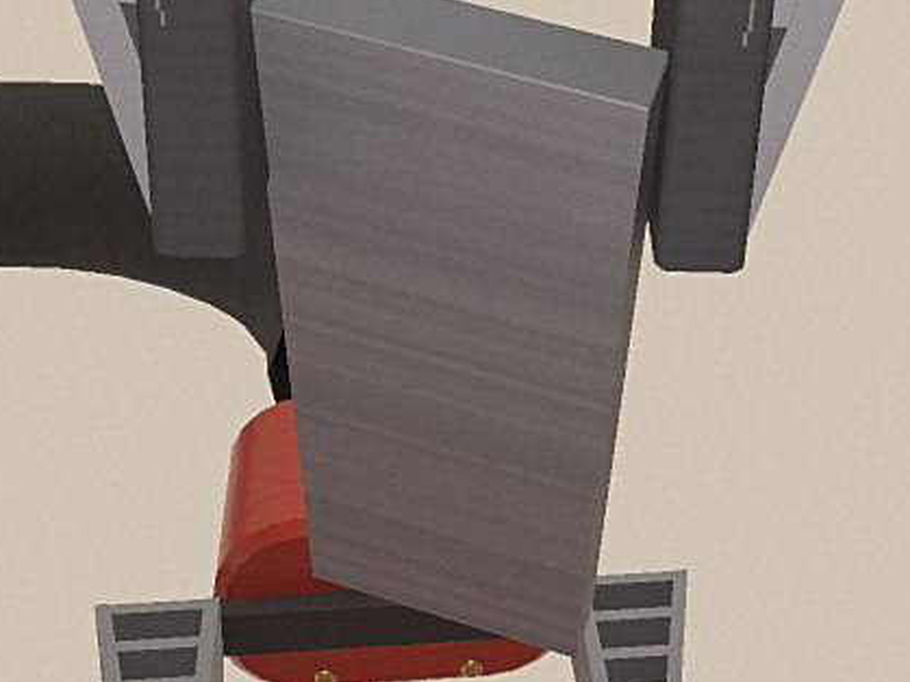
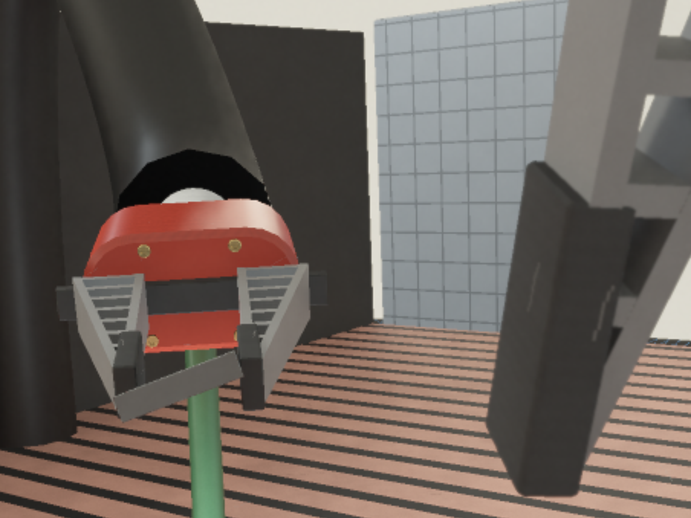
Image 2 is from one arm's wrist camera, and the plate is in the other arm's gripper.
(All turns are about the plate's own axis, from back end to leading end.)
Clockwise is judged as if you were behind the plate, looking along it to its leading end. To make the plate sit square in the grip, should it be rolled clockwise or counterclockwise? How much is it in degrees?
counterclockwise, 17.3°
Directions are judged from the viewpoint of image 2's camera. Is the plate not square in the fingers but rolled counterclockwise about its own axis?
yes
